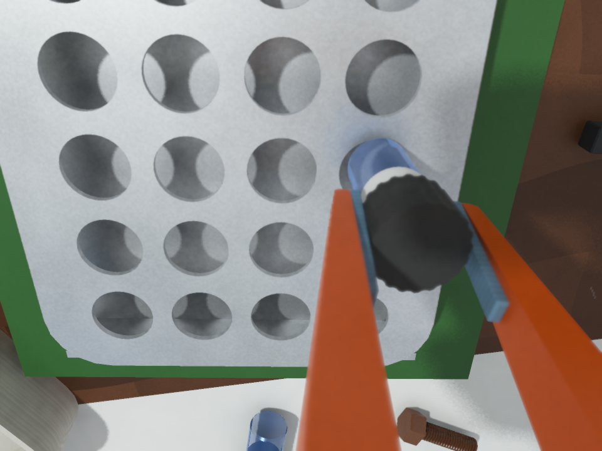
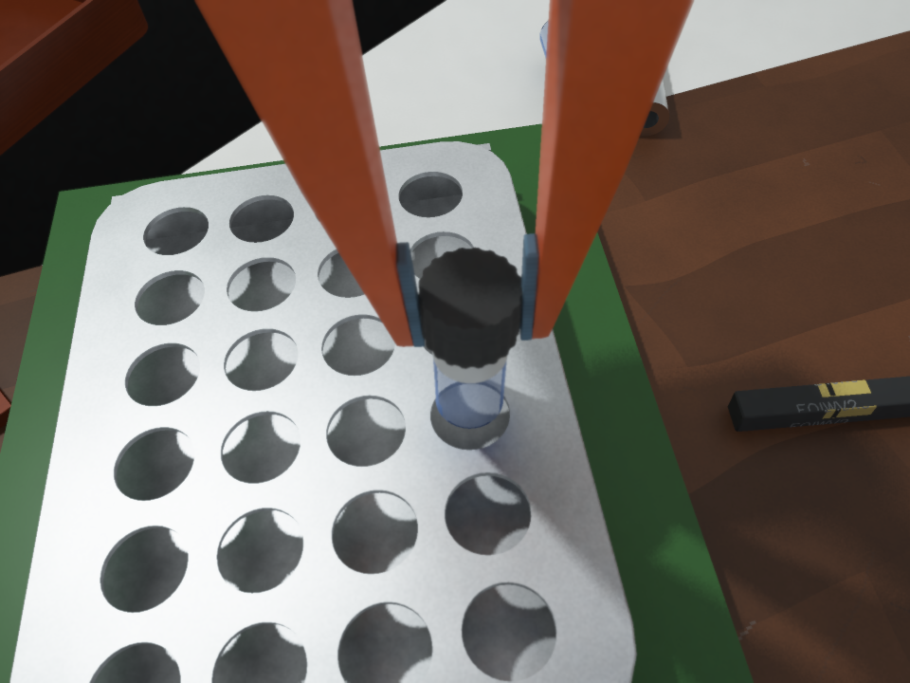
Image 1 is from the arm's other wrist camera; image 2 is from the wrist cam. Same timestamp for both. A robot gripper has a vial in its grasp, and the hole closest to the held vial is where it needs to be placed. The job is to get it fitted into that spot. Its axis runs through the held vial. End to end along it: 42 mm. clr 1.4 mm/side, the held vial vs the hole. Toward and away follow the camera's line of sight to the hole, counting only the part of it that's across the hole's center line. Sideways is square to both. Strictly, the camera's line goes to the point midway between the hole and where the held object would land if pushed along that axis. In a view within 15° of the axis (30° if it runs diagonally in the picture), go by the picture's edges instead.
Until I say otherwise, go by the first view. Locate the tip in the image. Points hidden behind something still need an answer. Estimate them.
(377,165)

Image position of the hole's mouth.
(373,173)

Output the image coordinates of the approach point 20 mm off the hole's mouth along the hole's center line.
(386,206)

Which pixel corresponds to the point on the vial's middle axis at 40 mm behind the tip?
(418,244)

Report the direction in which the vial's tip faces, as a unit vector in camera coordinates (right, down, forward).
[-0.06, -0.48, 0.88]

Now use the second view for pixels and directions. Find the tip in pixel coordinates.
(469,400)

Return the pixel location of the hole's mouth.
(470,413)

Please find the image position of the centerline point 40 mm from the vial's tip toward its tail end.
(470,293)

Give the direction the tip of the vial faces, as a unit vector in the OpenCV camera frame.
[0.01, 0.57, 0.82]

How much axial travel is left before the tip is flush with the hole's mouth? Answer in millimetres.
1.4 mm

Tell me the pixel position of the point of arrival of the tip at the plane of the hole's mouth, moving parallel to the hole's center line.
(469,403)

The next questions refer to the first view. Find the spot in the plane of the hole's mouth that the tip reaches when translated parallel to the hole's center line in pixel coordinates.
(376,163)

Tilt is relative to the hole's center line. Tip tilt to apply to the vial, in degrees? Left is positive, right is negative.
-2°

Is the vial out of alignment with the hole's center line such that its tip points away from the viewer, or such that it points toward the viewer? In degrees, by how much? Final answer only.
Toward, 1°

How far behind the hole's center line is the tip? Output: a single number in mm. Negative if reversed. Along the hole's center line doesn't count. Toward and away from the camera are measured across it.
-2.3

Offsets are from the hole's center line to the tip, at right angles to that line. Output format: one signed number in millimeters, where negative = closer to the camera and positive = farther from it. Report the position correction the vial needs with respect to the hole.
2.3

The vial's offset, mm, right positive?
1.5 mm

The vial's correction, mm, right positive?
-1.5 mm

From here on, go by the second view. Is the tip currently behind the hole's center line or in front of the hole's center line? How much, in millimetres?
Behind, 2.7 mm

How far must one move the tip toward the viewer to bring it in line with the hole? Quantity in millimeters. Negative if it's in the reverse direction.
2.7

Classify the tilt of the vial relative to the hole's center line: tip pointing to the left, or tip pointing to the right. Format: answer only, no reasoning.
Left
